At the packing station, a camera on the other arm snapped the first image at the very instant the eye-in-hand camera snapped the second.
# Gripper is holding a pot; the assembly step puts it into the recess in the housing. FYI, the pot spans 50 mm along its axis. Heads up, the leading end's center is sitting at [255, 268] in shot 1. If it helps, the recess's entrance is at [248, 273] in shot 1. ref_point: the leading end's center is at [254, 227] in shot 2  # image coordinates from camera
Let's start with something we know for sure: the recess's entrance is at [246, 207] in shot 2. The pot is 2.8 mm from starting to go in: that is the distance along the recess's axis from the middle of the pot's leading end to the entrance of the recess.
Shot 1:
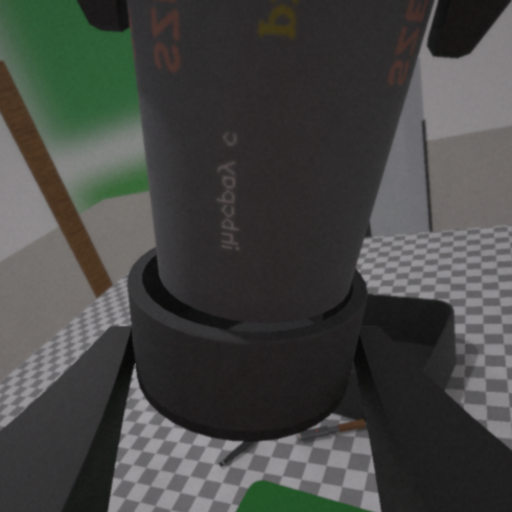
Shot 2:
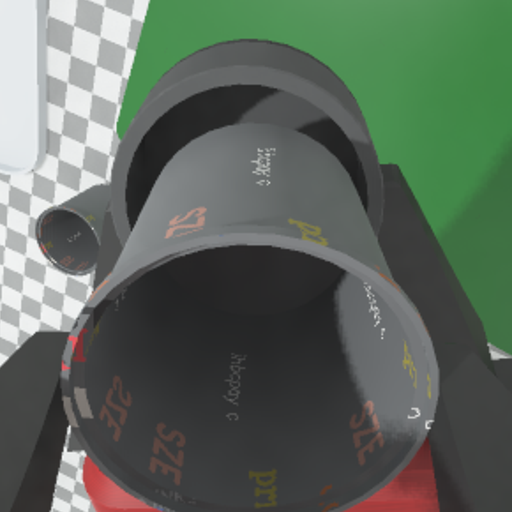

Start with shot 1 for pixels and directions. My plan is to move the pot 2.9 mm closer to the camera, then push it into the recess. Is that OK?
No. That move goes the wrong way. Tilt the pot's back end 2° farther from the camera, pivoting on its leading end. Move the pot 2.9 mm farther from the camera. Then slide it straight in.

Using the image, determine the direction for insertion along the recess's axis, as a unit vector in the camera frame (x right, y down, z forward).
[-0.05, 0.85, 0.52]

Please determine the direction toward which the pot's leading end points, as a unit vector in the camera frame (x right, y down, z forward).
[-0.06, 0.83, 0.55]

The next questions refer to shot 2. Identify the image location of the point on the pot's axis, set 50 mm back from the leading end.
[249, 400]

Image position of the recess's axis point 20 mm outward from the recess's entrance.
[241, 254]

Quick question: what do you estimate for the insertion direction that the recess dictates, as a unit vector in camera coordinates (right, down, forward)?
[0.03, -0.51, 0.86]

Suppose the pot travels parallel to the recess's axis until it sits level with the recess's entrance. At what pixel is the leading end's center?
[254, 221]

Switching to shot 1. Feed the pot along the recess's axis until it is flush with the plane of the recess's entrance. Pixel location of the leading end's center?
[254, 279]

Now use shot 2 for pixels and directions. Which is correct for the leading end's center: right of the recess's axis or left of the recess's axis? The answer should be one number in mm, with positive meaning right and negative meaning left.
1.9
